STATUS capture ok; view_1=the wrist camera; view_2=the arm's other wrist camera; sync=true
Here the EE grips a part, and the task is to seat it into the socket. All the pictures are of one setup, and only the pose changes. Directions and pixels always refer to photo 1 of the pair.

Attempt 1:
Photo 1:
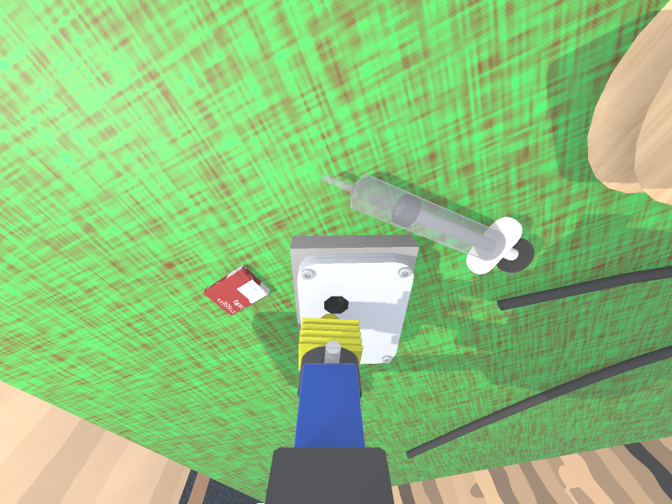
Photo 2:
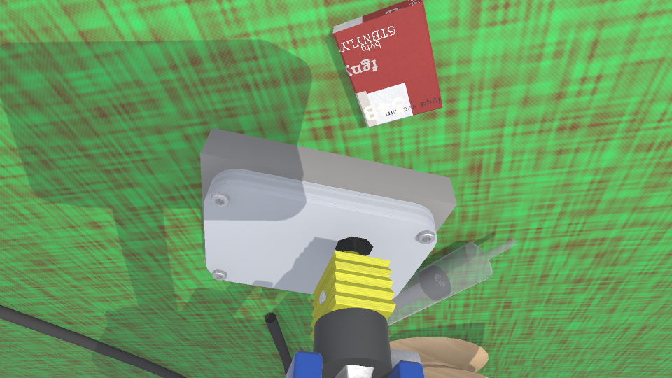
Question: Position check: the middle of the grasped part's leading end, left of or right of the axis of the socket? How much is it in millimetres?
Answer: Left, 3.8 mm
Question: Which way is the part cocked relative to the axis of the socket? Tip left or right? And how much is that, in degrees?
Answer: Right, 1.6°
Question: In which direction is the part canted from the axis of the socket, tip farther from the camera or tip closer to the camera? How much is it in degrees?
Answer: Farther, 2.0°
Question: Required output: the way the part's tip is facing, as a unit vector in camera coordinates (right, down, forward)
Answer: [0.00, -0.49, 0.87]

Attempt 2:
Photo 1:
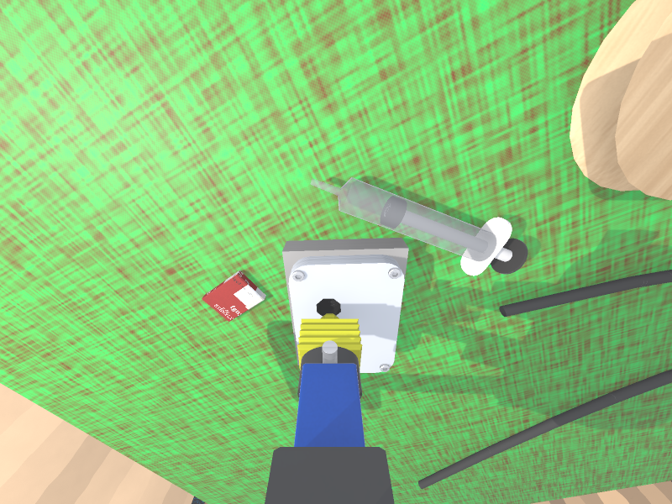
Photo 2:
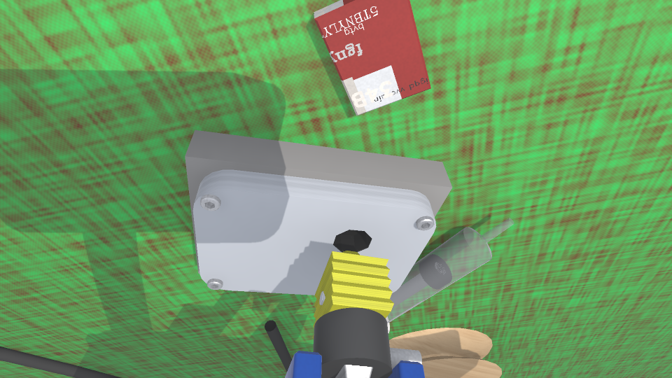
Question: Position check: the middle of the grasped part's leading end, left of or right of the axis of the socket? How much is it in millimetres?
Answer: Right, 0.6 mm
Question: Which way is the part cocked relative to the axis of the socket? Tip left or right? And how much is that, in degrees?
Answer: Left, 0.3°
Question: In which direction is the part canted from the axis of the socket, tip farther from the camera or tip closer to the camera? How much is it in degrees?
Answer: Closer, 3.0°
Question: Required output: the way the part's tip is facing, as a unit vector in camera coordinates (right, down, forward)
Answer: [0.00, -0.49, 0.87]
